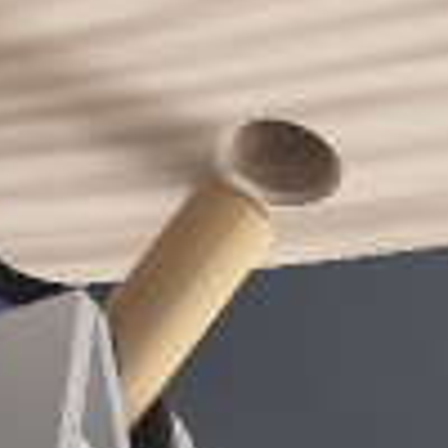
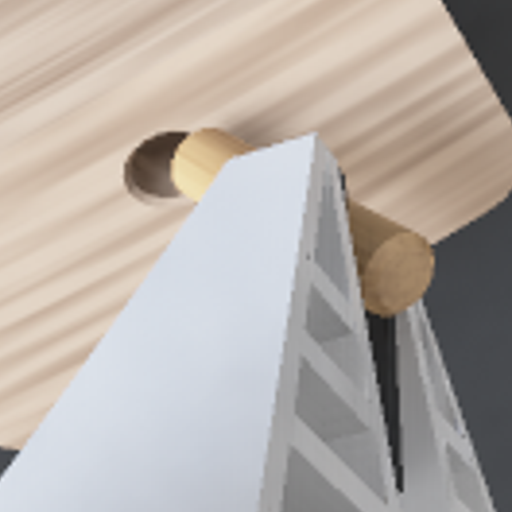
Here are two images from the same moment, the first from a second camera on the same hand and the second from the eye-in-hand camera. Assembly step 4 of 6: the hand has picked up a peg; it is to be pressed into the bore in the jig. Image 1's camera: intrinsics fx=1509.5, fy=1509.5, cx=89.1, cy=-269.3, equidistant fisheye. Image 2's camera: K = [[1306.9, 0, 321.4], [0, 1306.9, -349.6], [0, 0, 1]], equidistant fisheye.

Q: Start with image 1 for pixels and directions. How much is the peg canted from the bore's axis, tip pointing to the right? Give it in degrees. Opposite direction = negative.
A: 19
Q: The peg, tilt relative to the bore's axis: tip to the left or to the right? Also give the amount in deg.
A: Right, 19 degrees
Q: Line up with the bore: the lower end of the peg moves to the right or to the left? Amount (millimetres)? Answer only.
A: Right, 2.0 mm
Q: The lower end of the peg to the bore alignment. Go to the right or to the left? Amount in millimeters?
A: Right, 2.0 mm
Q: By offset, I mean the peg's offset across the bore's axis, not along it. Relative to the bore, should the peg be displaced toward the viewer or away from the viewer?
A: Toward the viewer
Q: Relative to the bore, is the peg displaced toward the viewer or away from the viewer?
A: Away from the viewer
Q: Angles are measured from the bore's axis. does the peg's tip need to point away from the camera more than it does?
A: yes
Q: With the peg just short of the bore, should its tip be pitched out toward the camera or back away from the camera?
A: Back away from the camera
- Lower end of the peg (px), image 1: (240, 204)
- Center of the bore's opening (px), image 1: (277, 164)
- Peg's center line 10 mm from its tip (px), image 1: (163, 305)
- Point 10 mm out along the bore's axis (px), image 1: (250, 266)
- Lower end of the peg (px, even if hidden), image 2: (200, 160)
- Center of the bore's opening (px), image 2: (173, 170)
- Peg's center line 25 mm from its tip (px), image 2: (366, 256)
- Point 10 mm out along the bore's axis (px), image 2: (194, 237)
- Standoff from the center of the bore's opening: 2.4 mm
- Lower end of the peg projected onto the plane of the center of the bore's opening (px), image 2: (195, 145)
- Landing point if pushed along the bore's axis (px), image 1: (246, 181)
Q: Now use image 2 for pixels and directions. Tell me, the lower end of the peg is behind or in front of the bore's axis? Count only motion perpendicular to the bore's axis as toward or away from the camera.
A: In front
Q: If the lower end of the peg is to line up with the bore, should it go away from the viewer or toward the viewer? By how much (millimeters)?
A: Away, 2.3 mm
